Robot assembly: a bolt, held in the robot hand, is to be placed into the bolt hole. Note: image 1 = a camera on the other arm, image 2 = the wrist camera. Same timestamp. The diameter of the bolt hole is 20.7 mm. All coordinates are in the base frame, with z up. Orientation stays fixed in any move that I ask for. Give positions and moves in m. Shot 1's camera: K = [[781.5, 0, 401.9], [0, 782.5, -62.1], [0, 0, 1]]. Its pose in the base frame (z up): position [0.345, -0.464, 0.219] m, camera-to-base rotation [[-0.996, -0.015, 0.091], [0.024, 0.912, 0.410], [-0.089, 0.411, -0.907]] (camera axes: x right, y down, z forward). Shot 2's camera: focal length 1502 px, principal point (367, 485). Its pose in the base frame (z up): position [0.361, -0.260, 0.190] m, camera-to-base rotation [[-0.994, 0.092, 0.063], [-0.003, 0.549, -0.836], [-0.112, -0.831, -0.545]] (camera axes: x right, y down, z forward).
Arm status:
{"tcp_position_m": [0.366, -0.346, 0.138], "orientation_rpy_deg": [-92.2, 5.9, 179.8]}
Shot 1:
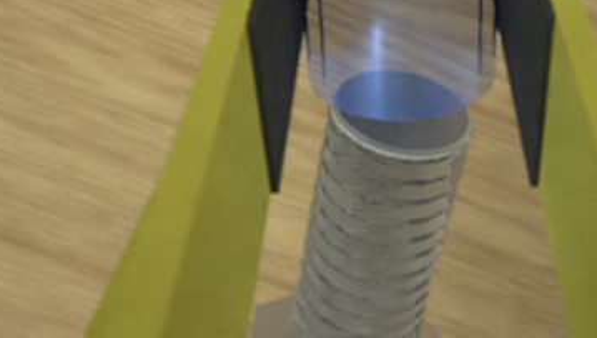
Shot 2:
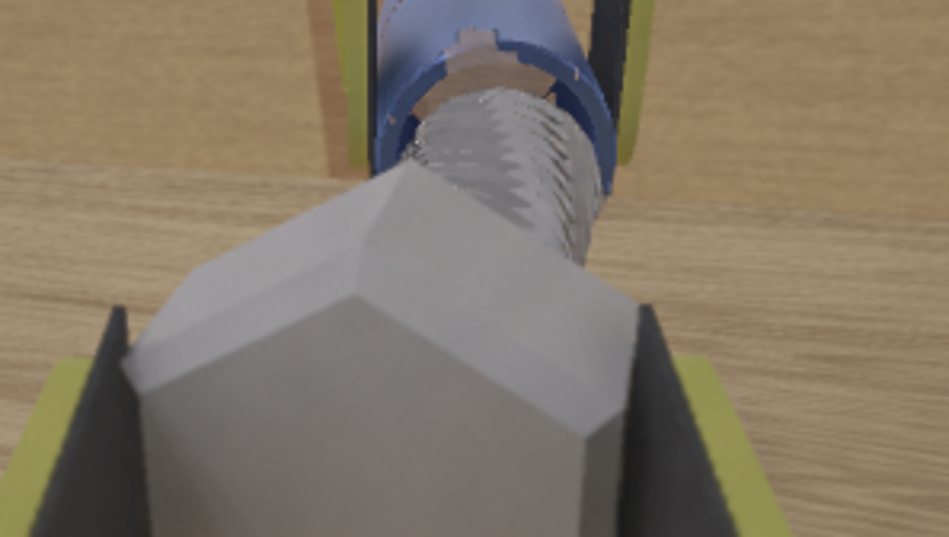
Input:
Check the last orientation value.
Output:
[-92.2, 5.9, 179.8]
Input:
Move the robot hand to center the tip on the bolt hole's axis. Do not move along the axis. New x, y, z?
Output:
[0.366, -0.346, 0.138]
